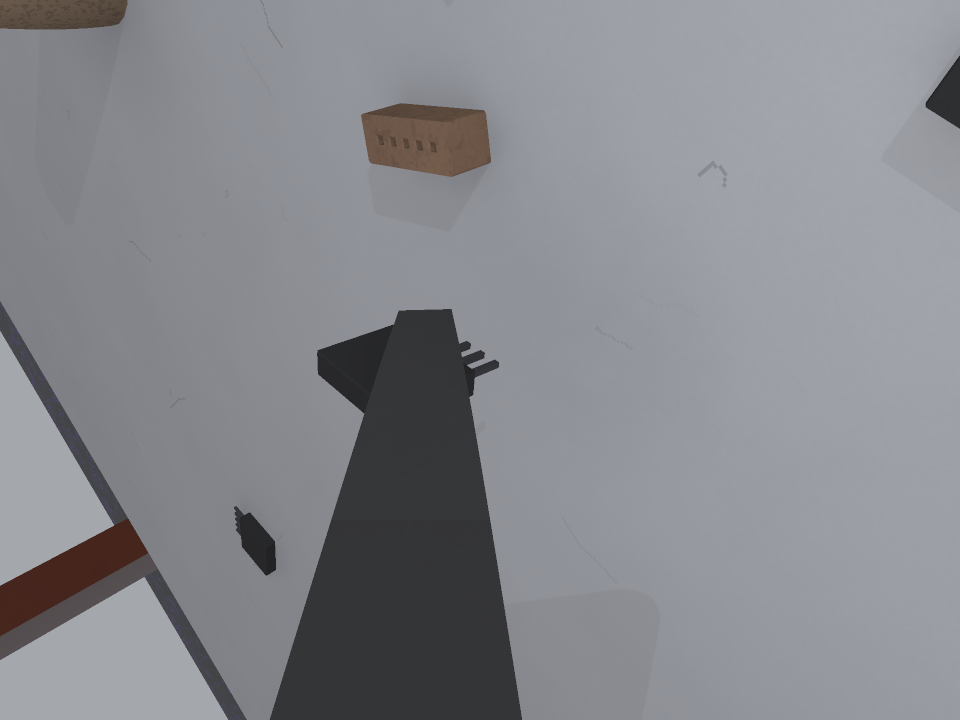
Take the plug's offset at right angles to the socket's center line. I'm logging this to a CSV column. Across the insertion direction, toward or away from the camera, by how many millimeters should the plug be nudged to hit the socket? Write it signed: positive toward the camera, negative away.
-4
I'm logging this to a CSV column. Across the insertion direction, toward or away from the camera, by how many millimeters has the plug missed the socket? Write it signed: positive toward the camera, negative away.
4
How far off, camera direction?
4 mm too close to the camera.
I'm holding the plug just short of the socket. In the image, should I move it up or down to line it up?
up
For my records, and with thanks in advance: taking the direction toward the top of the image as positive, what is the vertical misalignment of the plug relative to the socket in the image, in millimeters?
-35 mm
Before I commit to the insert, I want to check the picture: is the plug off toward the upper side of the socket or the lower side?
It's off toward the lower side in the picture.
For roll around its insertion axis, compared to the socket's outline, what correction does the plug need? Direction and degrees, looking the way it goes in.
Counterclockwise 11°
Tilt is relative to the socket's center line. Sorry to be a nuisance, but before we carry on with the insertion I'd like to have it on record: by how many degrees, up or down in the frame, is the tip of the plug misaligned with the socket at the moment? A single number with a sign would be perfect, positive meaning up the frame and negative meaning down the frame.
-6°
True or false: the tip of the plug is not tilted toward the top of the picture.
True
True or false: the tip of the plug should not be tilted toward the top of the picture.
False
